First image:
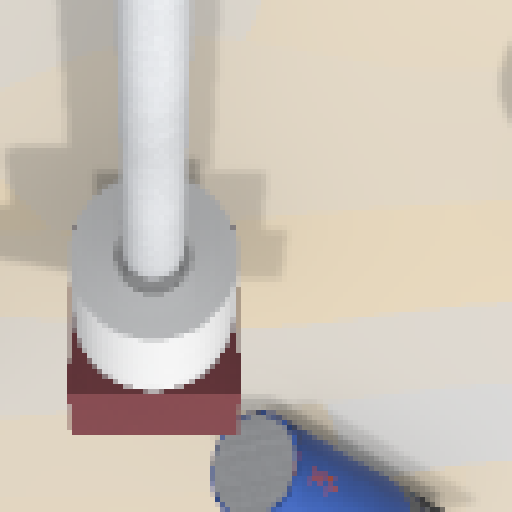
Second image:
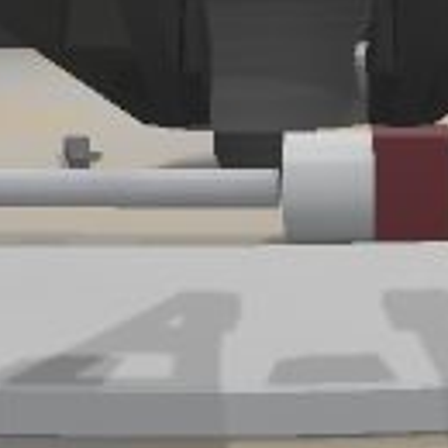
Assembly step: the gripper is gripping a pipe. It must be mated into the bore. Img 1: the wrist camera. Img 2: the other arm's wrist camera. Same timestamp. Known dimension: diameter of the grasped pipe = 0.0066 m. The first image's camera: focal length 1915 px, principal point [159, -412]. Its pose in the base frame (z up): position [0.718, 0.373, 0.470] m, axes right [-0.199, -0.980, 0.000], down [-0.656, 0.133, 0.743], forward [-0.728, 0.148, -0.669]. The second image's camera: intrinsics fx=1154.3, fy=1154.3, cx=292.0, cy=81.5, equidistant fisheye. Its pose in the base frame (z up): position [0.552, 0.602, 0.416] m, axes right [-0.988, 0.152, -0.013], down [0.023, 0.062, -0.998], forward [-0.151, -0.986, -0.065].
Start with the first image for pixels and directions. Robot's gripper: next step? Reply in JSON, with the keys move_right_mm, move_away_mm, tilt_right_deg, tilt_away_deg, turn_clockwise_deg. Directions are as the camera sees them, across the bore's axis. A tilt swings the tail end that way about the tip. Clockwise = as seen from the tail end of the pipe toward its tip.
{"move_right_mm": 0.0, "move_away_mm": -0.2, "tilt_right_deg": 0, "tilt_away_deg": 0, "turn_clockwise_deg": 0}
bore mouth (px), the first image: [153, 254]
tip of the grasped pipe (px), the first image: [153, 248]
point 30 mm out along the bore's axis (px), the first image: [153, 123]
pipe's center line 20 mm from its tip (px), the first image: [153, 163]
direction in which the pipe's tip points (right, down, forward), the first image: [0.00, 0.67, 0.74]
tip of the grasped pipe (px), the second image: [279, 188]
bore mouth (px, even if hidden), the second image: [285, 186]
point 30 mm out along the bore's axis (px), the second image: [109, 186]
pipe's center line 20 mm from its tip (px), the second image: [161, 188]
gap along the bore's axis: 1.1 mm
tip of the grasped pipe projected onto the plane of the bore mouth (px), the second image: [285, 188]
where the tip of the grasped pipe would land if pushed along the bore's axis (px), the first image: [153, 252]
